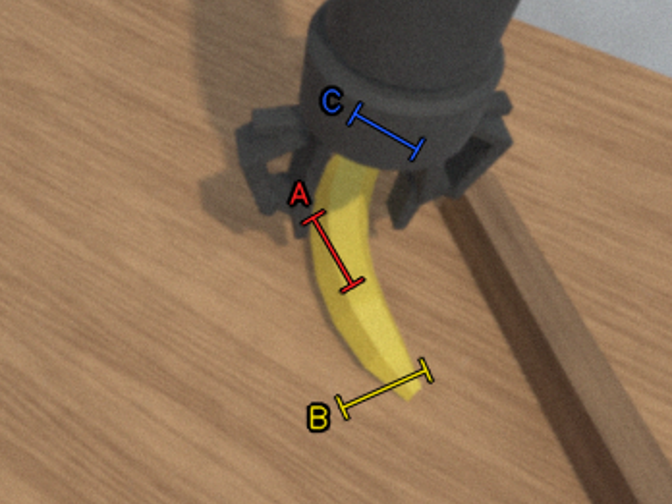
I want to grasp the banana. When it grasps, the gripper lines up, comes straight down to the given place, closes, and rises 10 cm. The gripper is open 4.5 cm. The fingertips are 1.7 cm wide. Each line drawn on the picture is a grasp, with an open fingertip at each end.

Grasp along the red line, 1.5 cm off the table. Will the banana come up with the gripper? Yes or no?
No
